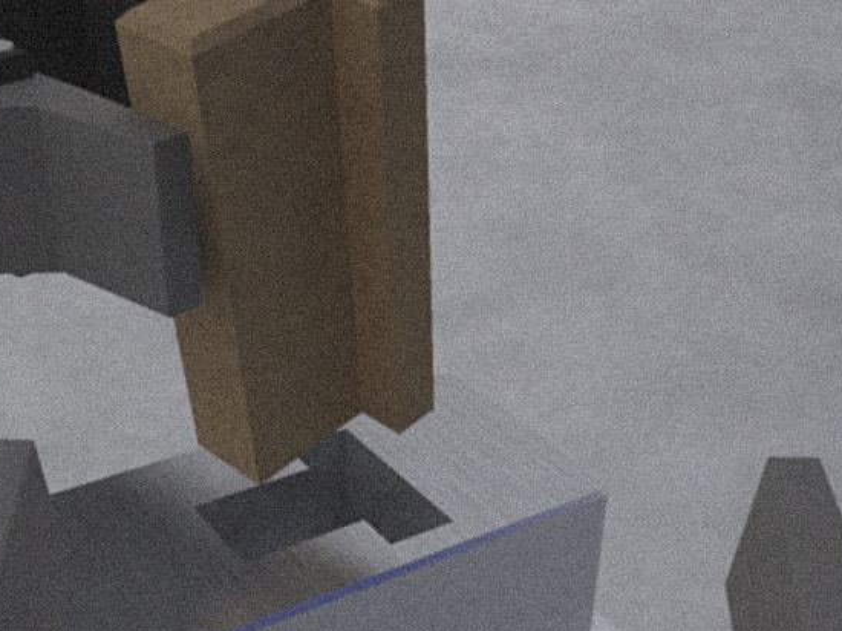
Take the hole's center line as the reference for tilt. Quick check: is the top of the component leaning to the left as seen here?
Yes.
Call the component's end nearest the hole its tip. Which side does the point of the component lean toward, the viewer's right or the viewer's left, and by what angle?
The viewer's right, 4°
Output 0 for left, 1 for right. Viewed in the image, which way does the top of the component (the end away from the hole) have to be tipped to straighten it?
1
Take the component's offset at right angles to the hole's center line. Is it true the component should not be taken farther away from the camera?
No
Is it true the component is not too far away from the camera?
Yes
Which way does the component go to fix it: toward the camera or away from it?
Away from the camera, 1 mm.
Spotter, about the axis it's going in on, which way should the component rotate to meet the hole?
Clockwise
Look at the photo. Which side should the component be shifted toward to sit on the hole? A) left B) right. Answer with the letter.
B
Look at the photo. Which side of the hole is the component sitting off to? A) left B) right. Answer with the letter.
A
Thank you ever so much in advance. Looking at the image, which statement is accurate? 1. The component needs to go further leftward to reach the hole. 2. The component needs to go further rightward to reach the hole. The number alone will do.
2
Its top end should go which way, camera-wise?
Away from the camera.
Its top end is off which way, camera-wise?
Toward the camera.
